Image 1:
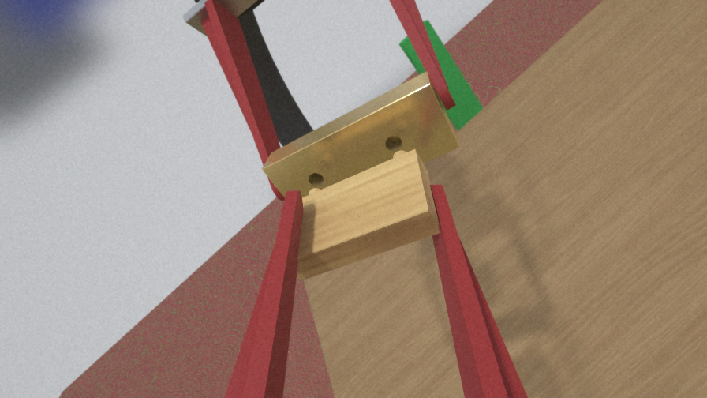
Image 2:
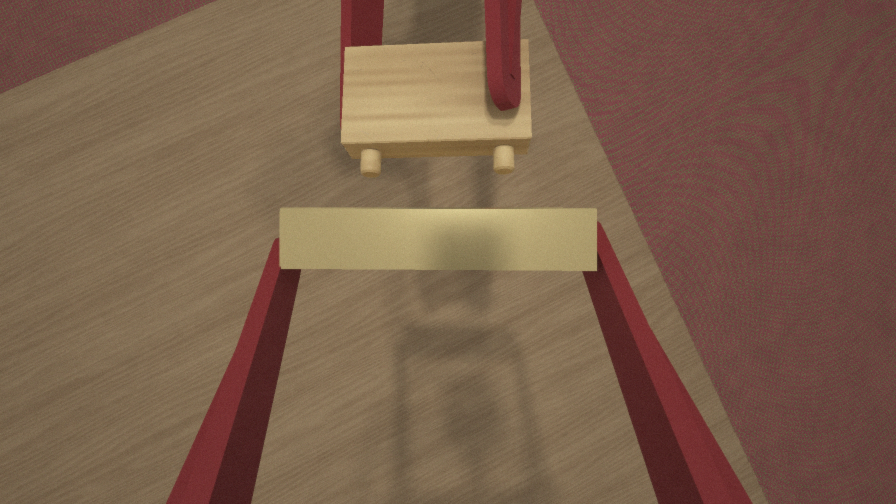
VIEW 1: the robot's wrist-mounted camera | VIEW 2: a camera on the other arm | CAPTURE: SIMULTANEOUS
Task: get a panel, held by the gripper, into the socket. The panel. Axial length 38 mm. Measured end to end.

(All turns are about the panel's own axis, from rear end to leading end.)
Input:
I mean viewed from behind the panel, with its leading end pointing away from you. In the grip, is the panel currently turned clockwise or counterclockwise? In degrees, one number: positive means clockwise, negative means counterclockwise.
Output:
-26
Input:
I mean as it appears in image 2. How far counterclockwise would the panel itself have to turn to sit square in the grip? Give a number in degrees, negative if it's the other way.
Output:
26
